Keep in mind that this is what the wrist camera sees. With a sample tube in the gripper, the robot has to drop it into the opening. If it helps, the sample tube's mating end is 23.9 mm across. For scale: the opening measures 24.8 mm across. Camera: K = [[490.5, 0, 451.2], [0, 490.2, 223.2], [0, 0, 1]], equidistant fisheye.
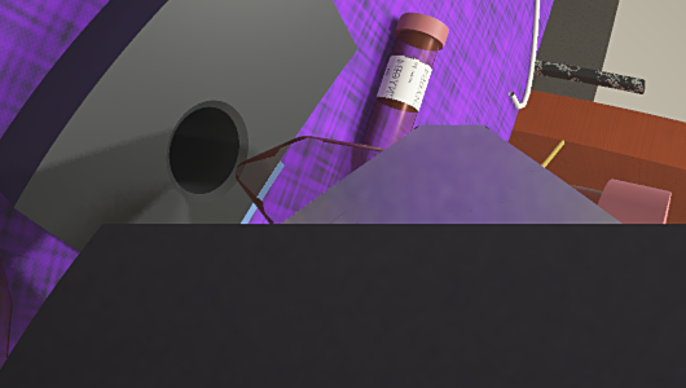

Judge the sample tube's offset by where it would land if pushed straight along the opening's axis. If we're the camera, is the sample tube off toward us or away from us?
away from us
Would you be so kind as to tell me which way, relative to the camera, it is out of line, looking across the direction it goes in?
Away from the camera
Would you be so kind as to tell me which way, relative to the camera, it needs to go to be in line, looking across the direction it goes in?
Toward the camera
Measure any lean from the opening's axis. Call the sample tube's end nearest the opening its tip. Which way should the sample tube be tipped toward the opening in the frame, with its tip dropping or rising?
rising
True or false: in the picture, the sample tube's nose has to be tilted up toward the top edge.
True
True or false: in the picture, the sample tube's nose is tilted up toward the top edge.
False
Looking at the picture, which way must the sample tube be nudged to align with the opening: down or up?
Up
